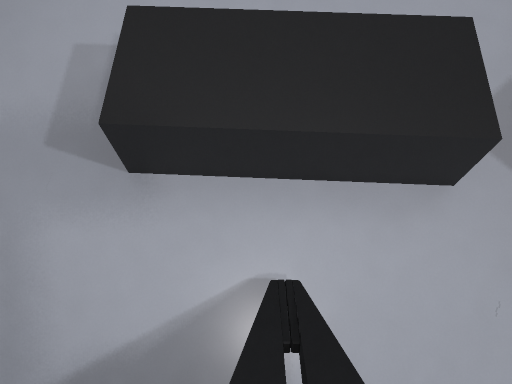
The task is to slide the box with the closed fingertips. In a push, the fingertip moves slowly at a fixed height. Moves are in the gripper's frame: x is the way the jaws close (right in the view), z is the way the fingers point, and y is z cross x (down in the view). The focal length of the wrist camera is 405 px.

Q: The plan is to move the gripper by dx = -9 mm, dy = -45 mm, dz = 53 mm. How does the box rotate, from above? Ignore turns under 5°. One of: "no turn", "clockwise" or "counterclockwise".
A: clockwise

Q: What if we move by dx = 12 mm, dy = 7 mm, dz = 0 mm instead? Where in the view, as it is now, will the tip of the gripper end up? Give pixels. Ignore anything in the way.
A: (318, 299)
